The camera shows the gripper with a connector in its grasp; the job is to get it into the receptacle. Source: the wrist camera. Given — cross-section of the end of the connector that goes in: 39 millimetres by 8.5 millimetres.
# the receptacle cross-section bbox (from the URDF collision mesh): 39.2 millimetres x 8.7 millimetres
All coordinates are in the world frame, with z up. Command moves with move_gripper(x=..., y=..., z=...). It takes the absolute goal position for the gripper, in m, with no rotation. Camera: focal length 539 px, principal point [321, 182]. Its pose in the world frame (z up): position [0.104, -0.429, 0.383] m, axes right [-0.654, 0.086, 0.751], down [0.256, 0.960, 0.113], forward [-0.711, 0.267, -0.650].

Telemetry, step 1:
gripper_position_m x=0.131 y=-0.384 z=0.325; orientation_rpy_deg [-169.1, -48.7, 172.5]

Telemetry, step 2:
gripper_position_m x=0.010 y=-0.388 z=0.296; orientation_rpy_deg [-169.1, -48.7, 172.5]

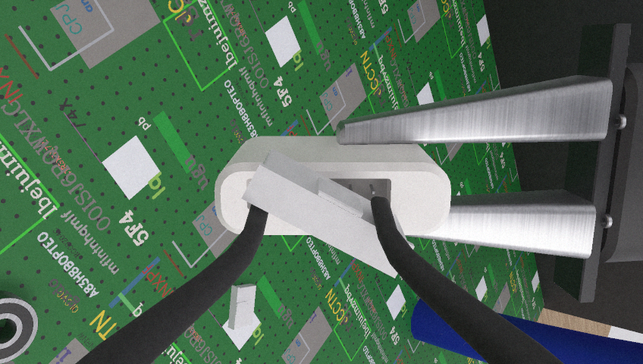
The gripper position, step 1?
x=0.131 y=-0.384 z=0.325
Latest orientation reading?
[-169.1, -48.7, 172.5]
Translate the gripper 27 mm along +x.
move_gripper(x=0.037, y=-0.388, z=0.296)
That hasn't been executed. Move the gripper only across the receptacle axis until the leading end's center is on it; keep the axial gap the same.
move_gripper(x=0.012, y=-0.388, z=0.294)
